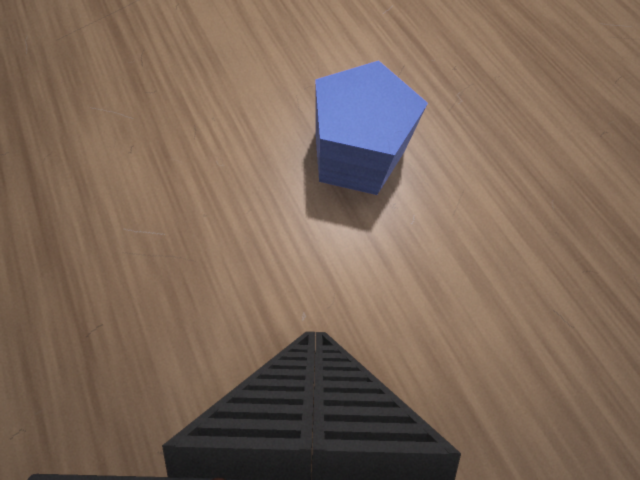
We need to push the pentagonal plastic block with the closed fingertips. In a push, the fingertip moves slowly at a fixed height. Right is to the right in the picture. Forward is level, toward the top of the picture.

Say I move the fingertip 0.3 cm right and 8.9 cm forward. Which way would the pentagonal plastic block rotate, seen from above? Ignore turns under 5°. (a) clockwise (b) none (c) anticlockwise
a

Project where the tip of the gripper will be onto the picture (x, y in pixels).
[321, 144]

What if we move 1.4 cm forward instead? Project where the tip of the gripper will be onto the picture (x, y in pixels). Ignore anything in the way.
[315, 301]

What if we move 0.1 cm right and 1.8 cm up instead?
[317, 340]
